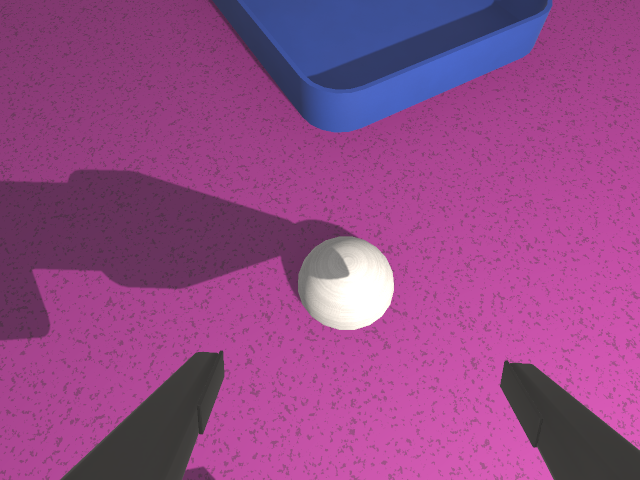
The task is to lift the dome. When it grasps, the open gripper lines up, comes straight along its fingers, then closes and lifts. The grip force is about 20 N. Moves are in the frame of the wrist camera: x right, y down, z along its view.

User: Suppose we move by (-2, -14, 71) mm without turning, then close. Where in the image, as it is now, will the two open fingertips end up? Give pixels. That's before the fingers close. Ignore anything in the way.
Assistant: (253, 286) and (431, 292)

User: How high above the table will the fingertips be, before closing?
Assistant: 19 mm

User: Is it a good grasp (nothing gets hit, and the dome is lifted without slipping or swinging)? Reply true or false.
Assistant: false
